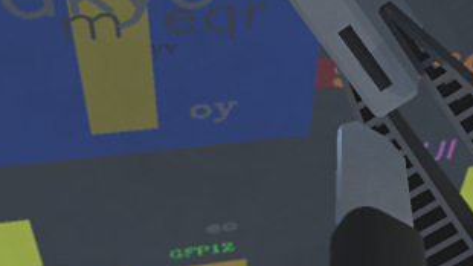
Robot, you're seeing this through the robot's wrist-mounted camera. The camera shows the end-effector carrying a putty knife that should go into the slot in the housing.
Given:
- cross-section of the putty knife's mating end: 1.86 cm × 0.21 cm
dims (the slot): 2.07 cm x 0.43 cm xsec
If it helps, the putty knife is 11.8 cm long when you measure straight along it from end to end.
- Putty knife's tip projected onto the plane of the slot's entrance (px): (378, 98)

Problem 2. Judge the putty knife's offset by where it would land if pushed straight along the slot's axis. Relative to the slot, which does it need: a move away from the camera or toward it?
toward

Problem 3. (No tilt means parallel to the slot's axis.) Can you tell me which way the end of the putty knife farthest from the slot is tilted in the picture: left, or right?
Right

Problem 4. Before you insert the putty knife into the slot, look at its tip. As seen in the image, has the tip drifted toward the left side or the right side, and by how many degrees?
The left side, 6.8 degrees
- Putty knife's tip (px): (371, 130)
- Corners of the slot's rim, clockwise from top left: (337, 32), (350, 24), (393, 84), (380, 92)
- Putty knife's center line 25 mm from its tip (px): (373, 178)
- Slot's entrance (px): (365, 58)

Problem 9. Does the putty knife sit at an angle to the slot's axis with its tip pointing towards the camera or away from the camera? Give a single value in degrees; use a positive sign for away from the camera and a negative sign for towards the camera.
-1.4

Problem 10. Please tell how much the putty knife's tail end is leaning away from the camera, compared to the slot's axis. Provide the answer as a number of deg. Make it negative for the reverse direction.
1.4

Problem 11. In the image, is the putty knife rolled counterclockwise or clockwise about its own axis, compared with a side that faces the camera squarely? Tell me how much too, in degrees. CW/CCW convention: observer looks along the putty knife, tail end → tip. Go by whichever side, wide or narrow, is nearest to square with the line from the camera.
Clockwise, 34.6 deg
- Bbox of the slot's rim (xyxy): [337, 24, 393, 92]

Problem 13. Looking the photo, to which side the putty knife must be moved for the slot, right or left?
Left

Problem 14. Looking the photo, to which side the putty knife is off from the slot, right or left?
Right
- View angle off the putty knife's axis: 26.2 deg
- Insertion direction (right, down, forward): [0.07, -0.41, 0.91]
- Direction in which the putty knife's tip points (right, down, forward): [-0.04, -0.45, 0.89]
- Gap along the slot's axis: 23.0 mm

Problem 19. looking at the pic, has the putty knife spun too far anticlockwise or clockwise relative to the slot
anticlockwise
